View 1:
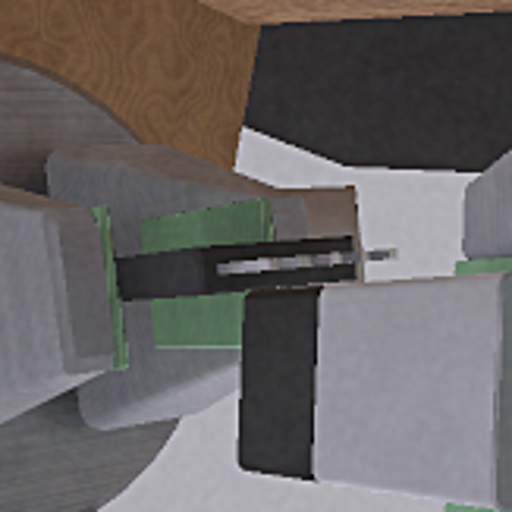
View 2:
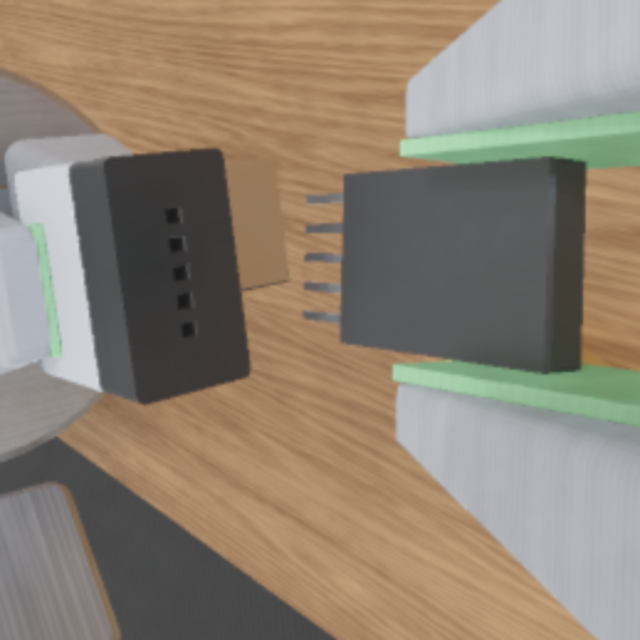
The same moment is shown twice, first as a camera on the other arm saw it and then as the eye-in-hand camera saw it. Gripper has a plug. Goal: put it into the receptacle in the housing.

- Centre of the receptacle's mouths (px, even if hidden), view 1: (383, 386)
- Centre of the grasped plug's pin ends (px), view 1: (335, 258)
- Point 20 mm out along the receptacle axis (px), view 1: (237, 380)
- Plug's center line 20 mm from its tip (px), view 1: (204, 272)
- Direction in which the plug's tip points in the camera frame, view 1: [0.67, 0.02, -0.74]
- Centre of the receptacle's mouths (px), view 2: (181, 273)
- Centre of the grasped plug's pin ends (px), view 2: (308, 257)
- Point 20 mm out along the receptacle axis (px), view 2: (306, 281)
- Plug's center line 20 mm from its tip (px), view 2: (459, 262)
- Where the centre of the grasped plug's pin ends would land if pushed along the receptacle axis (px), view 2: (269, 256)
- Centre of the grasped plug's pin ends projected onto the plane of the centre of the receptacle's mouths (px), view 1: (390, 253)
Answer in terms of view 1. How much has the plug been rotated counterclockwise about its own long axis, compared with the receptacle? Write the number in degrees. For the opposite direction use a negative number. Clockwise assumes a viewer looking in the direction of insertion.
-10
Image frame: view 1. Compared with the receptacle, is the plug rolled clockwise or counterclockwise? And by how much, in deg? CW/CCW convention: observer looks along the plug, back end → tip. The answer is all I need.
10° clockwise
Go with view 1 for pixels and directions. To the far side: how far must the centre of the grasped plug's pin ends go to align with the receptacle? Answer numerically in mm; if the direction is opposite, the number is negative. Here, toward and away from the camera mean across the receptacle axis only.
-1
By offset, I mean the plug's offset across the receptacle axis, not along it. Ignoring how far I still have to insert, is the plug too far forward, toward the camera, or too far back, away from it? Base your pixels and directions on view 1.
It's too far back.
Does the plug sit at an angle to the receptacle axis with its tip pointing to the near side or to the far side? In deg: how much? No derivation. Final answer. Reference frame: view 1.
0°
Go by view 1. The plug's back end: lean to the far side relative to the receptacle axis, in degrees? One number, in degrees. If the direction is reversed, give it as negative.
0
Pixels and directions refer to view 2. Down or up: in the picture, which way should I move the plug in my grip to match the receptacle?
down
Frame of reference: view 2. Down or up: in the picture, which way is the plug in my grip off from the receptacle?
up
